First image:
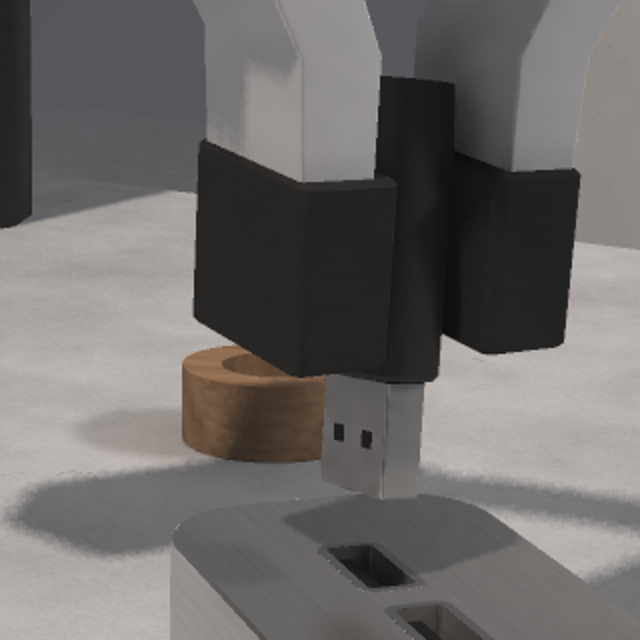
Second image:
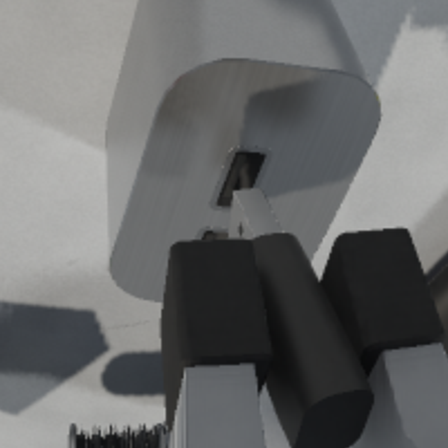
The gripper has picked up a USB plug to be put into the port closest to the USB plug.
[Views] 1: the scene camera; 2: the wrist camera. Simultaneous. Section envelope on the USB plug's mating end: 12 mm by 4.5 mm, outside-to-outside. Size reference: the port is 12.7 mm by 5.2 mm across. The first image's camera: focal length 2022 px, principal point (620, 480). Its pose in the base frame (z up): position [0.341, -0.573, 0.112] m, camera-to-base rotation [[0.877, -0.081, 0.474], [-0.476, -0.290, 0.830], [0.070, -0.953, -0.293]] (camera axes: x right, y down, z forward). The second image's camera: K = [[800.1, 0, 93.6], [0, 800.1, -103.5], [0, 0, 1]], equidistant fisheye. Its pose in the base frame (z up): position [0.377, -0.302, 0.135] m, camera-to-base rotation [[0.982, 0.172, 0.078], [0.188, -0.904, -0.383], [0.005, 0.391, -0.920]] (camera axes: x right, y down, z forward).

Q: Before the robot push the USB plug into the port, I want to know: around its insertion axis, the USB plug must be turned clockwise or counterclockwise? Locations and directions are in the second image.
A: Clockwise

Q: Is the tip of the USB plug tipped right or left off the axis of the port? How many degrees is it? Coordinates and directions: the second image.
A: 8° left

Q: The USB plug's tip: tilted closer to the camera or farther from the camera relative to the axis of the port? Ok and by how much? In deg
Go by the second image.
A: 5° farther
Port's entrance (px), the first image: (370, 566)
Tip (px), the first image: (367, 490)
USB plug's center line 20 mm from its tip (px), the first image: (380, 296)
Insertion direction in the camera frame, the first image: [-0.07, 0.95, 0.29]
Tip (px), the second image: (243, 218)
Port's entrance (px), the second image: (240, 180)
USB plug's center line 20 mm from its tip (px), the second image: (281, 305)
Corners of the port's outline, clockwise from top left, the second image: (236, 150), (267, 153), (244, 208), (214, 205)
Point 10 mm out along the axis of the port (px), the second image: (249, 223)
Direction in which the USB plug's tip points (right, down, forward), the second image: [-0.11, -0.28, 0.95]
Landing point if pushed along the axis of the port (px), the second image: (235, 181)
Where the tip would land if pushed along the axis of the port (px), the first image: (365, 568)
